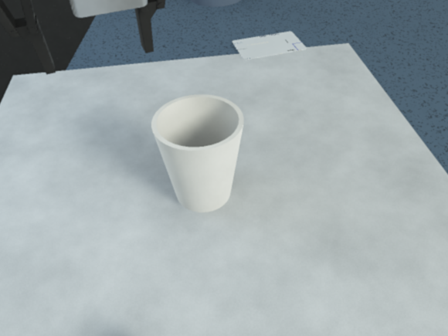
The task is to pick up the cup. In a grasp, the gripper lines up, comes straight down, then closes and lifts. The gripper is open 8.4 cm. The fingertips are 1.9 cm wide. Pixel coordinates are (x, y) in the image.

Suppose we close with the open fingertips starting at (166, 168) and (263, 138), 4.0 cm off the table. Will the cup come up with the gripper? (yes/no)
no
